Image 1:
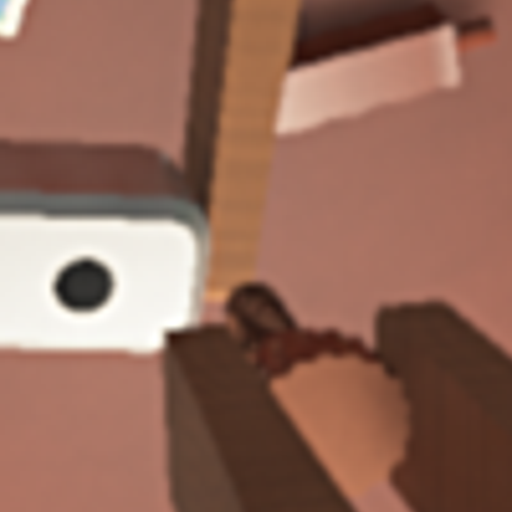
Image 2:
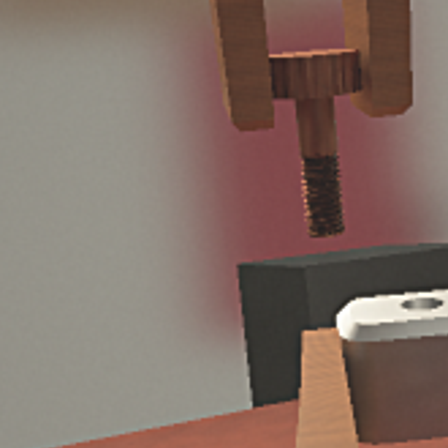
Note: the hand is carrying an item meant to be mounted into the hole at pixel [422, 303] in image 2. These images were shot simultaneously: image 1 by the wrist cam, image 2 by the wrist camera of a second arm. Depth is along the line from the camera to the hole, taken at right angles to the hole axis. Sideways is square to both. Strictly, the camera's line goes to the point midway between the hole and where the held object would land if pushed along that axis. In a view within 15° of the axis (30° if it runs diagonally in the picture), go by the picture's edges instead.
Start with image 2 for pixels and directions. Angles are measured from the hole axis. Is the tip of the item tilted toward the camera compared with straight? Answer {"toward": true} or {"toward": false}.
{"toward": false}

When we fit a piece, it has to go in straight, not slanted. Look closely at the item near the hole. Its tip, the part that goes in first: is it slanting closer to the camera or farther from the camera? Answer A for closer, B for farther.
B

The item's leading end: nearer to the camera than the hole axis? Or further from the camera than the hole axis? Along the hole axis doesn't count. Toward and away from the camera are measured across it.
Nearer

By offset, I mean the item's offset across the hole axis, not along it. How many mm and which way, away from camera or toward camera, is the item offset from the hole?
6.1 mm toward the camera.
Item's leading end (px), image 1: (251, 306)
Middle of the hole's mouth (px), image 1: (84, 286)
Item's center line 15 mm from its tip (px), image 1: (291, 370)
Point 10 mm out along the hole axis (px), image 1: (97, 327)
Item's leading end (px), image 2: (326, 233)
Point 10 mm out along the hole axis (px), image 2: (418, 243)
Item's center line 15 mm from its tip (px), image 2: (317, 135)
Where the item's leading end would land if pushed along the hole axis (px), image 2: (333, 321)
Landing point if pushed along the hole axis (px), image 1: (221, 249)
